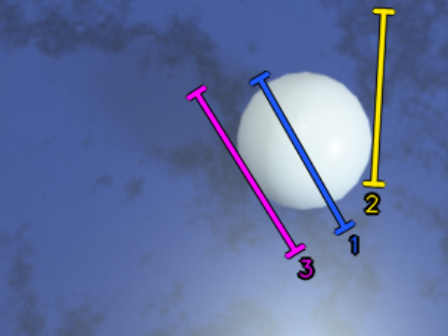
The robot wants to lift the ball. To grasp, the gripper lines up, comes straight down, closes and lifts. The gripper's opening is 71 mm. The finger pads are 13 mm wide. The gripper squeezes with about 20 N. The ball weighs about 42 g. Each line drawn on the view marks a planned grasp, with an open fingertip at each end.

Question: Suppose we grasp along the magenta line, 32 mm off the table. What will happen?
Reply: It slips out as the fingers close.
